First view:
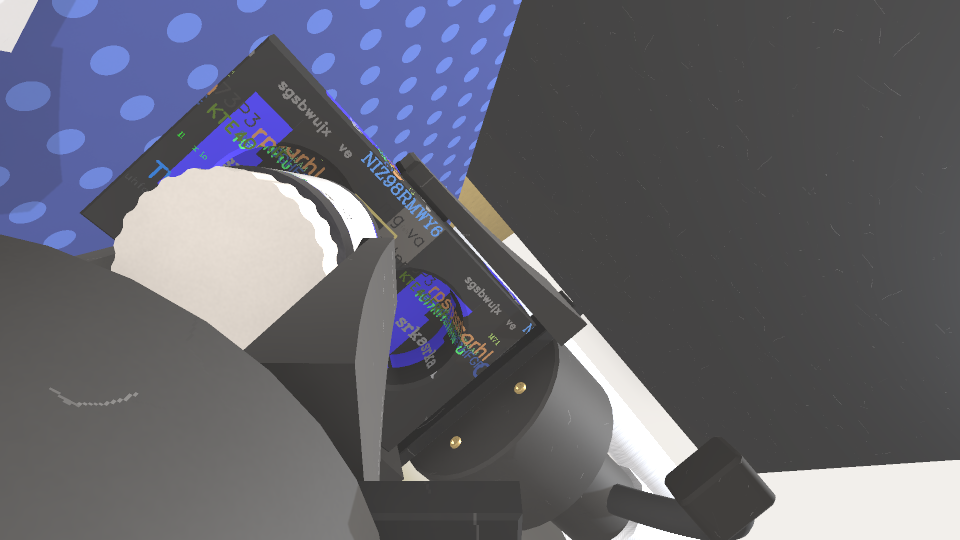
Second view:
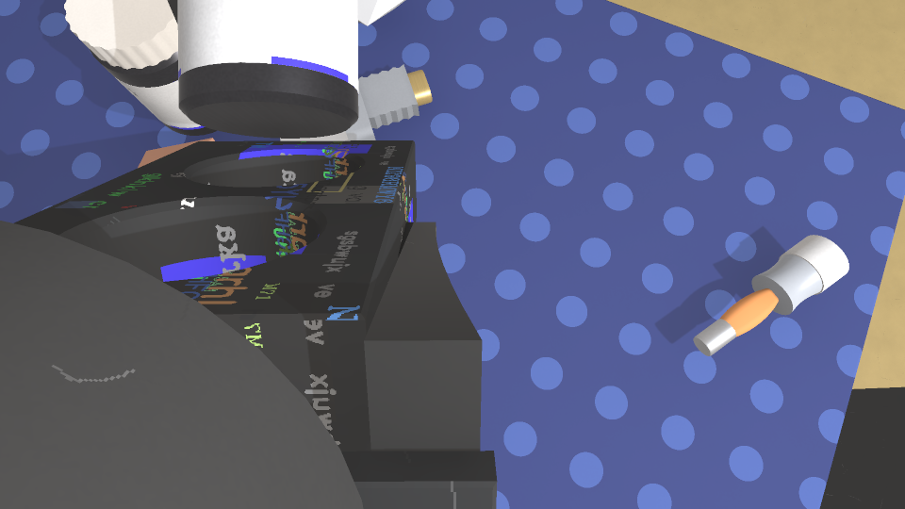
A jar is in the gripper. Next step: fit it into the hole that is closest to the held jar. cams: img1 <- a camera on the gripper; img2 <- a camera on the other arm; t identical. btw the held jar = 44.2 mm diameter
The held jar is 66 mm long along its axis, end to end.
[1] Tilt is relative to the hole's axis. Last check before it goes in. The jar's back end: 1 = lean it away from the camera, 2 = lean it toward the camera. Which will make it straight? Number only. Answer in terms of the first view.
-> 1
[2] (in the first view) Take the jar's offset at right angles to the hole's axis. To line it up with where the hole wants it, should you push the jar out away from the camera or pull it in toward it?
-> Pull in
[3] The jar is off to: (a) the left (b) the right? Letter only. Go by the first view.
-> b
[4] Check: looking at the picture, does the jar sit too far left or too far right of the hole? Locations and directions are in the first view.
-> Too far right
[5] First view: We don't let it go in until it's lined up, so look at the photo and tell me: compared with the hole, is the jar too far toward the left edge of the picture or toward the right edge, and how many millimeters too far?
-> Toward the right edge, 9.8 mm
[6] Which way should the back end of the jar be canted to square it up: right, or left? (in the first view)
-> It should be canted right.
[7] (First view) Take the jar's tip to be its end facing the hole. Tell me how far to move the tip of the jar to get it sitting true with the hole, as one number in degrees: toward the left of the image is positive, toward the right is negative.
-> 16°
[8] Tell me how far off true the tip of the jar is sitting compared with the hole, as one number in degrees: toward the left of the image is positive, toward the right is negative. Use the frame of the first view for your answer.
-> -16°
